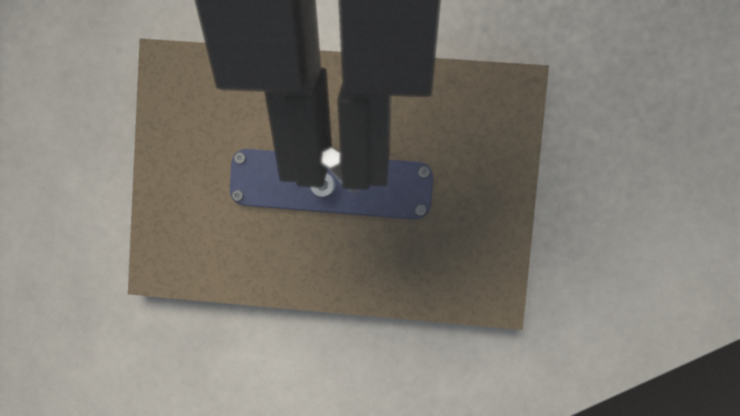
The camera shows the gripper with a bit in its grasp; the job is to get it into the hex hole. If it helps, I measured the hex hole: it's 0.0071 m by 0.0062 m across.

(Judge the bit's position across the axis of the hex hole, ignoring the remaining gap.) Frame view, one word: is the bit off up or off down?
down

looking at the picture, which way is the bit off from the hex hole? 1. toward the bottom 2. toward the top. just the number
1

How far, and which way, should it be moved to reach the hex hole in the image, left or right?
18.8 mm left

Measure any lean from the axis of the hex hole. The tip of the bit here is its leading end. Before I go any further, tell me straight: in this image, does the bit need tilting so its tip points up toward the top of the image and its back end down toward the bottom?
Yes

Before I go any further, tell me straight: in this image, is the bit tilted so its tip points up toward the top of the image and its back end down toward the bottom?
No
